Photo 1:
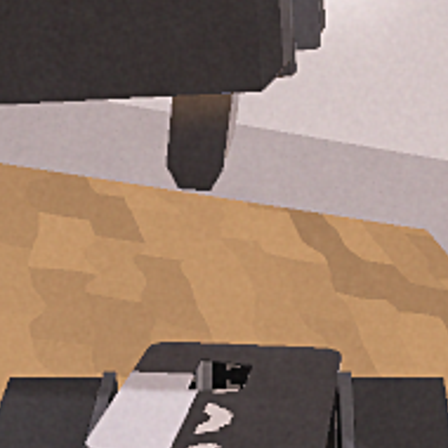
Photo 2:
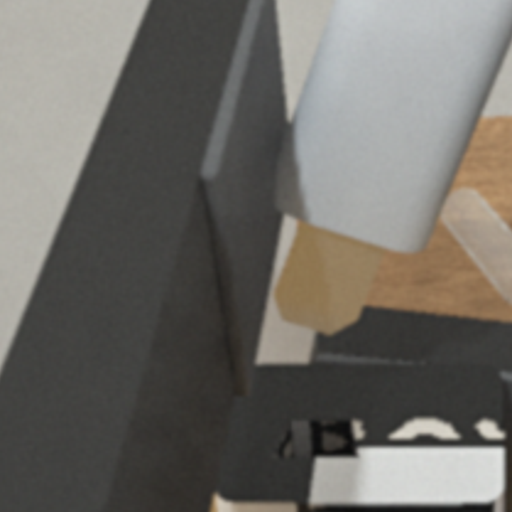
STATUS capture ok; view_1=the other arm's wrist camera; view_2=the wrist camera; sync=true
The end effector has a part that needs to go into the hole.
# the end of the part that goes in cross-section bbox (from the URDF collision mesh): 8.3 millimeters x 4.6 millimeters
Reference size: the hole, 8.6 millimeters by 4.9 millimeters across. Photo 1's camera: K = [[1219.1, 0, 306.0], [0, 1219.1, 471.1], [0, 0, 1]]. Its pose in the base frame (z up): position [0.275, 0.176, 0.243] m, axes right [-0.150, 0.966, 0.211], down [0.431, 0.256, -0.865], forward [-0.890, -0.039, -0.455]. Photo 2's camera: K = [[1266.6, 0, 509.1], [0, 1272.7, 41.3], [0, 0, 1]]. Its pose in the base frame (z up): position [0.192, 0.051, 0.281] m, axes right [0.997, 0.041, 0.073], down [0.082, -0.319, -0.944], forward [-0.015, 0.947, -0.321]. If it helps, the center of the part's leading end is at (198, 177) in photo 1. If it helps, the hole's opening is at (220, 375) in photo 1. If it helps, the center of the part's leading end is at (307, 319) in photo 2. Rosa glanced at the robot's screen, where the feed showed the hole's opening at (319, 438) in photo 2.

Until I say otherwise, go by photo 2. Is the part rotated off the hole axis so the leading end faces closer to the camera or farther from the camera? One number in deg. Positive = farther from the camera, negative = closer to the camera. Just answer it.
-7
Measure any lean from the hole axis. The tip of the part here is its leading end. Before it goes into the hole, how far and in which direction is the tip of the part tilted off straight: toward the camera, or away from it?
7° toward the camera
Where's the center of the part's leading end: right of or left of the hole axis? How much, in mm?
0.2 mm left
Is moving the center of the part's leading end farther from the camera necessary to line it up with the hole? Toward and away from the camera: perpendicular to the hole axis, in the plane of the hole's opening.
Yes
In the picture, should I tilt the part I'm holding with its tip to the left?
No
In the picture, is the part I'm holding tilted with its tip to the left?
Yes
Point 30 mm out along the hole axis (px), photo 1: (216, 27)
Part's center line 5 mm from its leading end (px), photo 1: (204, 125)
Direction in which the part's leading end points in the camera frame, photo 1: [-0.16, 0.70, 0.70]
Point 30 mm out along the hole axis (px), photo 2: (300, 207)
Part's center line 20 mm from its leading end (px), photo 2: (376, 141)
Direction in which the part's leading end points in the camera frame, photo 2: [-0.37, 0.88, 0.31]
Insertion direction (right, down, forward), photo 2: [-0.02, 0.86, 0.51]
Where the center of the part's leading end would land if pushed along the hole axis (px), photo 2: (318, 450)
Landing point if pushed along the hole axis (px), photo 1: (202, 375)
